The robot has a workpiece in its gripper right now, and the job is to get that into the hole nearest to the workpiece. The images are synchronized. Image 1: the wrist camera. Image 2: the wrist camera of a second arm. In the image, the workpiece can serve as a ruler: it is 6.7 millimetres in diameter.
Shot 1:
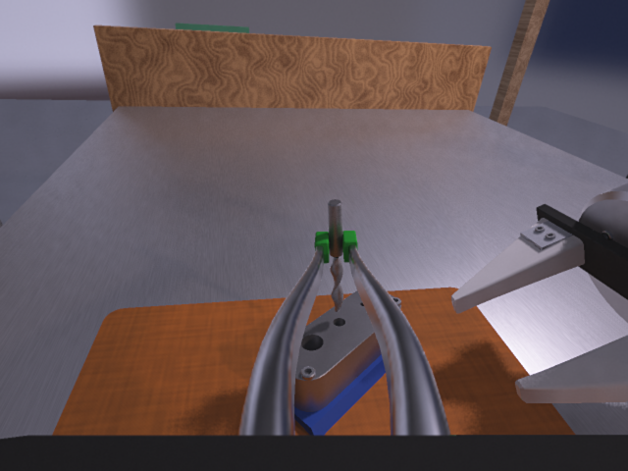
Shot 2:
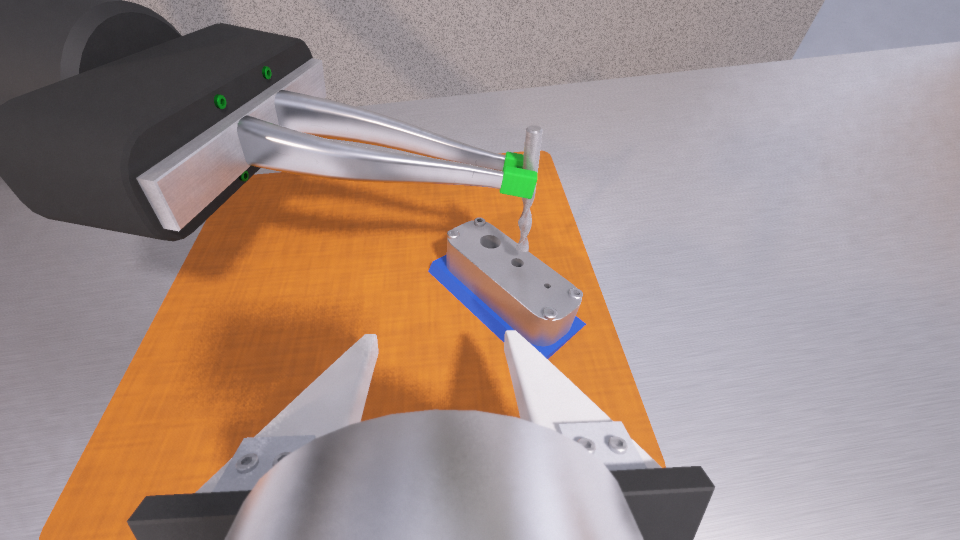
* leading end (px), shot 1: (337, 308)
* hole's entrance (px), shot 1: (339, 322)
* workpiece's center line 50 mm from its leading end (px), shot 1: (335, 227)
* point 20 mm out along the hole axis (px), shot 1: (338, 291)
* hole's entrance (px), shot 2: (517, 262)
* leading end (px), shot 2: (522, 249)
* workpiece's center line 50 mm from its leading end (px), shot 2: (531, 159)
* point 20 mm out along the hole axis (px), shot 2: (523, 232)
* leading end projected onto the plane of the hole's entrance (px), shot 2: (519, 261)
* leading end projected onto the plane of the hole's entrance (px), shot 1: (337, 320)

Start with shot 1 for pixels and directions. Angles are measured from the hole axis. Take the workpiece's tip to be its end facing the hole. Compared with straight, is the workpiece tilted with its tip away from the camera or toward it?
It's tilted with its tip away from the camera.

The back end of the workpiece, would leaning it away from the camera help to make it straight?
Yes

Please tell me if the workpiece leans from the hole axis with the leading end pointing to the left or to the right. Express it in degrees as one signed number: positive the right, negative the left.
0

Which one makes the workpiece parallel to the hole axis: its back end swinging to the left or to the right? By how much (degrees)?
0 degrees

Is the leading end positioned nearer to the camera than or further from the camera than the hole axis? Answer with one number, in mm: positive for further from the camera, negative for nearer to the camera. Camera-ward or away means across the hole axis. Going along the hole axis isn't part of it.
1
